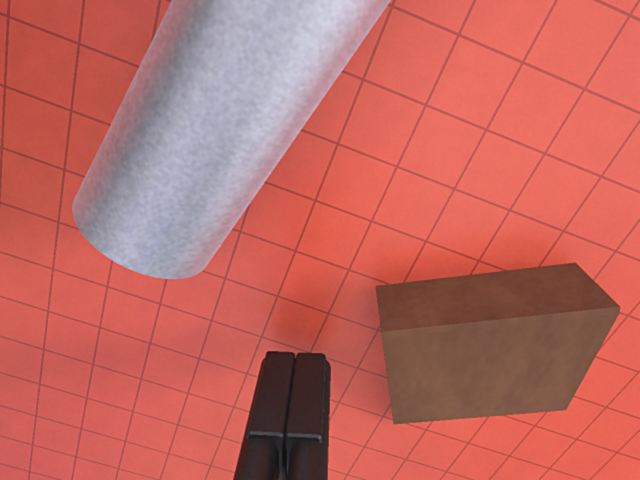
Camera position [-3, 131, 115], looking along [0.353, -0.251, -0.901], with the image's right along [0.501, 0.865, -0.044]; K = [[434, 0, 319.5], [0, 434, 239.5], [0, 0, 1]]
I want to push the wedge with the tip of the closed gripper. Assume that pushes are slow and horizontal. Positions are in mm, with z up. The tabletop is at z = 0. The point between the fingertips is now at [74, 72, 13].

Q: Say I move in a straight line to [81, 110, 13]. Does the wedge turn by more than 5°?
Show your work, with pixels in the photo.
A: The push goes from [296, 376] to [416, 346].
In the photo, it goes mostly right.
The center of mass is at [481, 346]. Projected to the push's height, it's at [486, 358].
The push's line passes above the center of mass.
Pushing right, above the center of mass, turns it clockwise.
Answer: Yes.
